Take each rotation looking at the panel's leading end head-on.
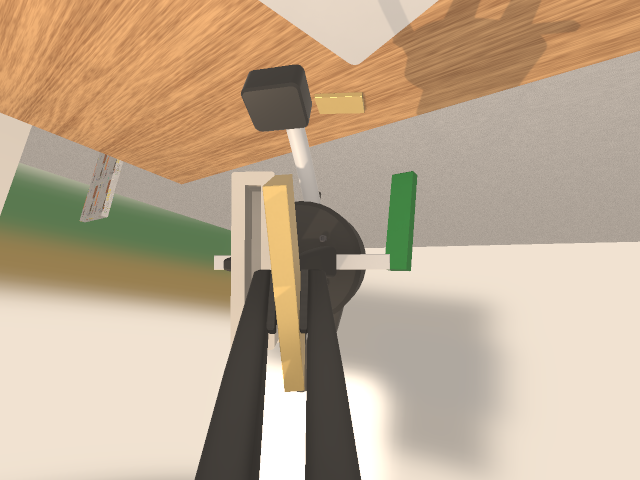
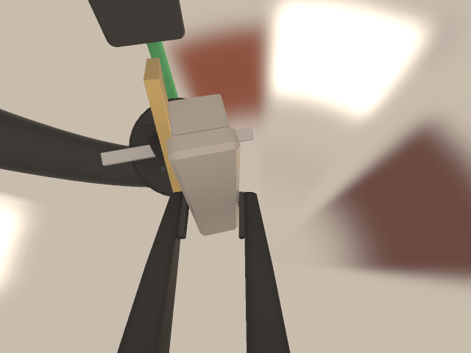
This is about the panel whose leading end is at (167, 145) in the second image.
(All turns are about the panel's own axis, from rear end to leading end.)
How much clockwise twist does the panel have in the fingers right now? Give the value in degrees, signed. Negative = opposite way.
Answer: +3
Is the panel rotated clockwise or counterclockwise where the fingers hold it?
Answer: Clockwise
